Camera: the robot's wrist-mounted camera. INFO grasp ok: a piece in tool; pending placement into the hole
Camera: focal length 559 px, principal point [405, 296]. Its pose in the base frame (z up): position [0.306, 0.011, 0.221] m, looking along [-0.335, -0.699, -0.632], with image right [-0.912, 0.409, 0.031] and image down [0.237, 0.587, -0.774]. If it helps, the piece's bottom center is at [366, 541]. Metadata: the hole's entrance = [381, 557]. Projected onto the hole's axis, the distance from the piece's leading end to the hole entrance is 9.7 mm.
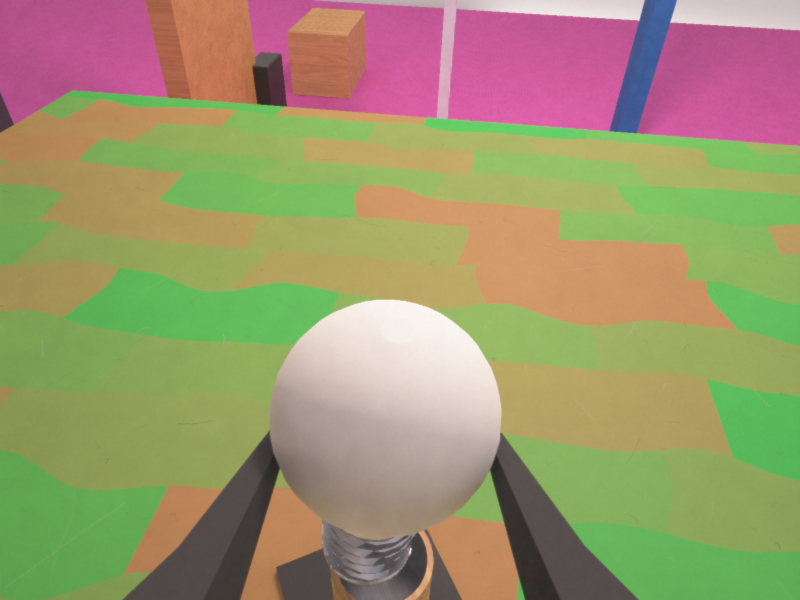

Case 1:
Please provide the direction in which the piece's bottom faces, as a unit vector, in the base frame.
[0.08, -0.03, -1.00]

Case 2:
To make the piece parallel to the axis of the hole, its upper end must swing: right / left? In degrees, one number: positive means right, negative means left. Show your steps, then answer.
Bottom at [366, 541]
50 mm back along its center line: [383, 432]
If it were straight, that would be at [363, 431]
The difference has a component of 19.4 px right
At about 4.41 px/mm, that's 19.4 / 4.41 = 4.4 mm
Its upper end leans asin(4.4 / 50) = 5° that way, so its bottom points left
Answer: -5

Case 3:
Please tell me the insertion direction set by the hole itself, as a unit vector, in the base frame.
[0.00, 0.00, -1.00]

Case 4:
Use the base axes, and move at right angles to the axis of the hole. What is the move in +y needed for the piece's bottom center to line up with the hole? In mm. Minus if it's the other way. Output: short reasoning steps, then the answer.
Move right ≈ 4.3 mm, along [-0.93, 0.36, 0.00]
Move away from the camera ≈ 0.0 mm, along [-0.36, -0.93, 0.00]
y: 4.3 × 0.36 + 0.0 × -0.93 = 1.5 mm
Answer: 1.5

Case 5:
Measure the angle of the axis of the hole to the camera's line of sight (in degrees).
26°

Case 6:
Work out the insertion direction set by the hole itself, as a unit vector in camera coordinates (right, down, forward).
[-0.03, 0.77, 0.63]

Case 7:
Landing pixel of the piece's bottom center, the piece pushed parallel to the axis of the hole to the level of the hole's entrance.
[367, 557]
